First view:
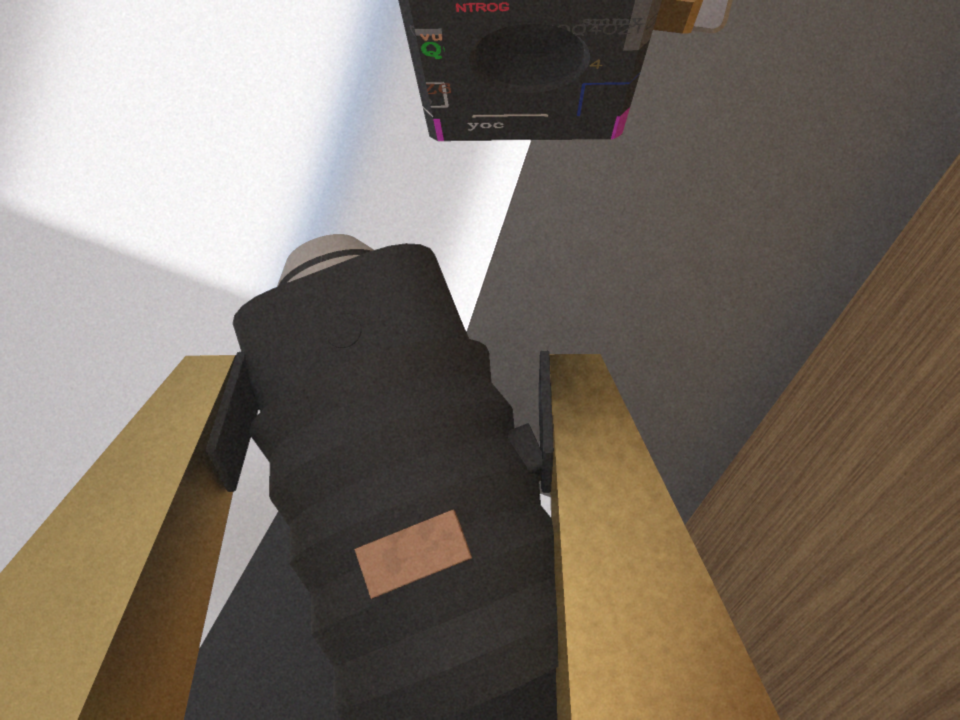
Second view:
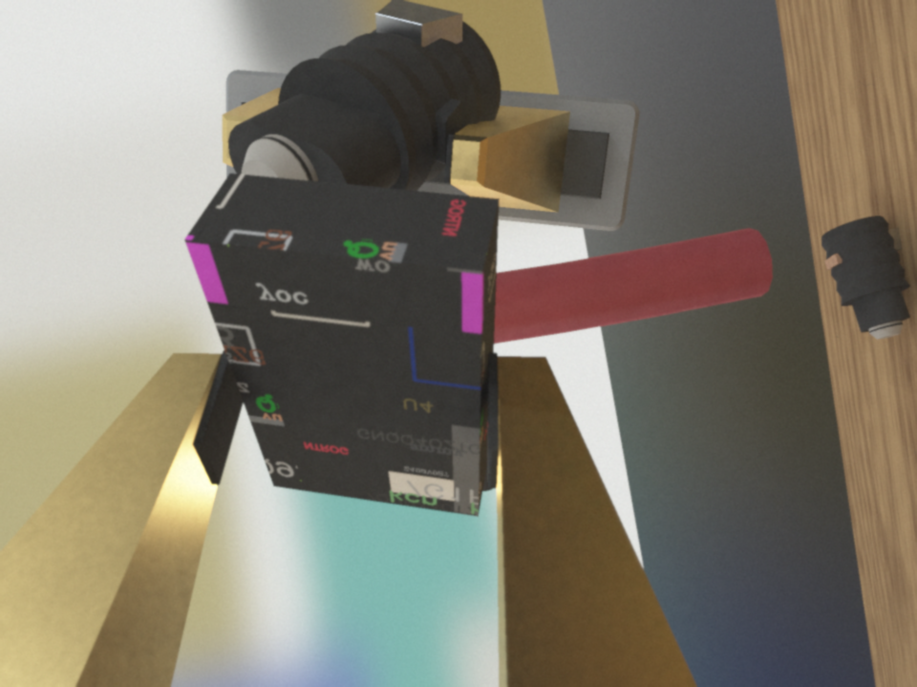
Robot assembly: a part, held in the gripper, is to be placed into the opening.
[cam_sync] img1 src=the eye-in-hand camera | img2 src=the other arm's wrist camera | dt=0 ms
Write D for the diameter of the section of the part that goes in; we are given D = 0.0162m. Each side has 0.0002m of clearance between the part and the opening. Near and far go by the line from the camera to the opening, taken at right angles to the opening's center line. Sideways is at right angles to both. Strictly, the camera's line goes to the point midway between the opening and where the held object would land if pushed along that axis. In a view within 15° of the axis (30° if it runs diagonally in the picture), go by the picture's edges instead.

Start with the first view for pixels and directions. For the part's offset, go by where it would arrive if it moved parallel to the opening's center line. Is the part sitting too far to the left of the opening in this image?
Yes
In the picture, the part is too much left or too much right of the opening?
Too much left
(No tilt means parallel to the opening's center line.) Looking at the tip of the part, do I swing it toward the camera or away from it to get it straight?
Toward
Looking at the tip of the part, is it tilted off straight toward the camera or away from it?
Away
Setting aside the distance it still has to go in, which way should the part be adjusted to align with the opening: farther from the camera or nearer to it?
Nearer
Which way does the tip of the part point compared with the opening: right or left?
Left
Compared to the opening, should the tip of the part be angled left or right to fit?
Right.
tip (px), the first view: [323, 255]
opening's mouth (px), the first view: [529, 61]
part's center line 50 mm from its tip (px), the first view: [441, 583]
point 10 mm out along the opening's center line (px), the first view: [529, 122]
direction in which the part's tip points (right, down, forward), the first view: [-0.36, -0.89, 0.27]
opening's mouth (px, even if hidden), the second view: [384, 324]
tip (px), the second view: [263, 188]
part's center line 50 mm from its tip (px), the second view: [413, 99]
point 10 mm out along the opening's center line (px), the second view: [398, 282]
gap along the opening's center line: 29.7 mm
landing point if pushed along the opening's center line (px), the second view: [198, 293]
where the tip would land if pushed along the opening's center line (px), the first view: [331, 71]
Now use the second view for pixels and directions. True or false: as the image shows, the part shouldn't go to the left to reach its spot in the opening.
True
